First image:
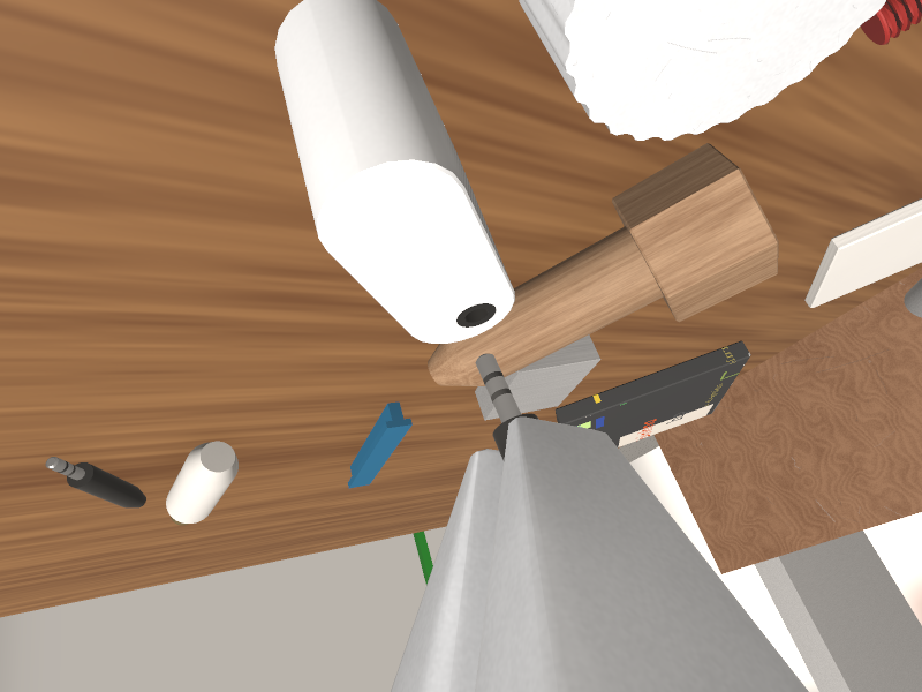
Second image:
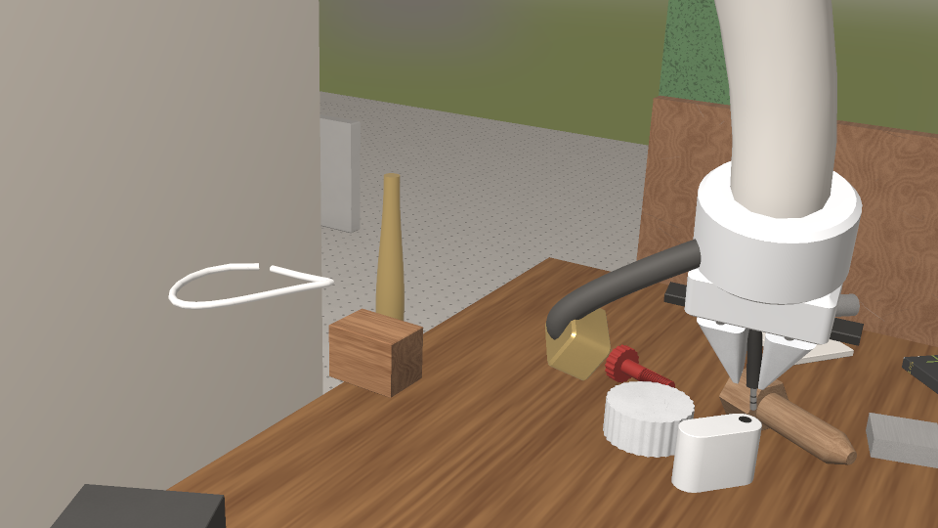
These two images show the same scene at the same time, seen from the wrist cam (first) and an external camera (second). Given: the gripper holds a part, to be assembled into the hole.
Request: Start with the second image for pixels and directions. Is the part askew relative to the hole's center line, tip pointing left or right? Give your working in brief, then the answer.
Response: Tip at (753, 409)
30 mm back along its center line: (754, 358)
If it were straight, that would be at (760, 359)
The difference has a component of 6.5 px left
At about 1.95 px/mm, that's 6.5 / 1.95 = 3.3 mm
Its tail end leans asin(3.3 / 30) = 6° that way, so its tip points right
Answer: right
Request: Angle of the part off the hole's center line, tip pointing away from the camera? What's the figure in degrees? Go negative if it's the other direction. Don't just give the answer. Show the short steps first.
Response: Tip at (753, 409)
30 mm back along its center line: (754, 358)
If it were straight, that would be at (760, 359)
The difference has a component of 0.3 px away from the camera
At about 0.76 px/mm, that's 0.3 / 0.76 = 0.4 mm
Its tail end leans asin(0.4 / 30) = 1° that way, so its tip points towards the camera
Answer: -1
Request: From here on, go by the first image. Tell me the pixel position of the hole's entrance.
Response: (476, 315)
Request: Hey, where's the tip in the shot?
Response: (483, 357)
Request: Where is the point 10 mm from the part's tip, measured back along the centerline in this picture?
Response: (505, 405)
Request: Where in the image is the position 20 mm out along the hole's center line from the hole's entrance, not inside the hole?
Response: (515, 419)
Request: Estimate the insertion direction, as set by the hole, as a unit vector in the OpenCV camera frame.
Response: [-0.29, -0.85, 0.44]
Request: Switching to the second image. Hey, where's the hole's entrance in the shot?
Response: (745, 419)
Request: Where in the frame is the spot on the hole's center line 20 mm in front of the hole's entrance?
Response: (750, 386)
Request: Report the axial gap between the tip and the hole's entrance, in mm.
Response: 6.7
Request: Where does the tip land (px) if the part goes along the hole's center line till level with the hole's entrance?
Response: (751, 420)
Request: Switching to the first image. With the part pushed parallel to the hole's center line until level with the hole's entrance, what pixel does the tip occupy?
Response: (472, 325)
